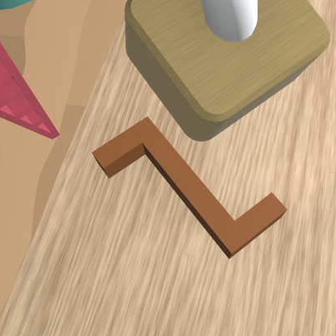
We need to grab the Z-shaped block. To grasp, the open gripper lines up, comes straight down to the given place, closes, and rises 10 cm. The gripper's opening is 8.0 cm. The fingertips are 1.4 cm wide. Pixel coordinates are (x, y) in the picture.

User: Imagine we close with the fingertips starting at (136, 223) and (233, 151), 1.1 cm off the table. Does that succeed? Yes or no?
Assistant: Yes
